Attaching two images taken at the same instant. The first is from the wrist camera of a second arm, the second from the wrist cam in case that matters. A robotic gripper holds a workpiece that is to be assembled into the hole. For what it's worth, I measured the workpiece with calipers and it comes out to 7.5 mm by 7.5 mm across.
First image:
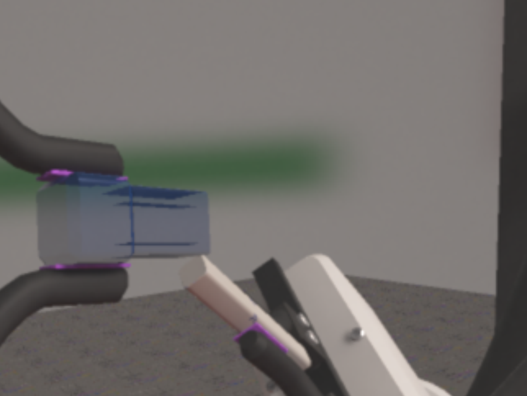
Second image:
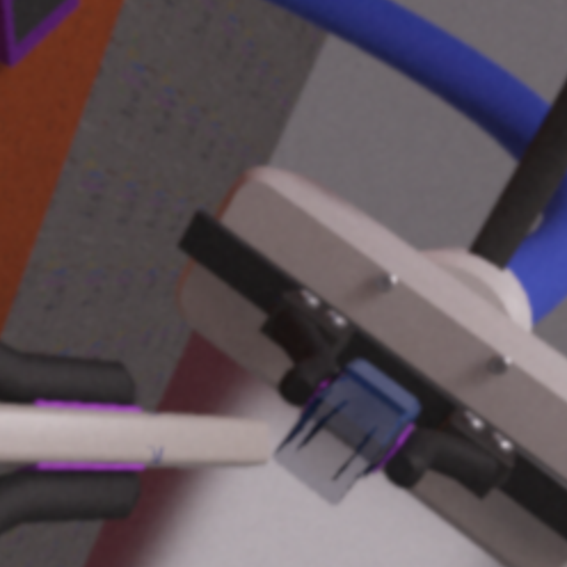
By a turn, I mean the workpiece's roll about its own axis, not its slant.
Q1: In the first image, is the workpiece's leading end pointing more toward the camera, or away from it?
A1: toward

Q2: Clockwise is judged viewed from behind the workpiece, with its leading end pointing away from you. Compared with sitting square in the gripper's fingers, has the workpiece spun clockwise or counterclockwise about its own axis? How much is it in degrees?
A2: 0°

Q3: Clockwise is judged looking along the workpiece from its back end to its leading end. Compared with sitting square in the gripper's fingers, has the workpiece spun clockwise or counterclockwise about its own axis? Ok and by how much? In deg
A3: 0°
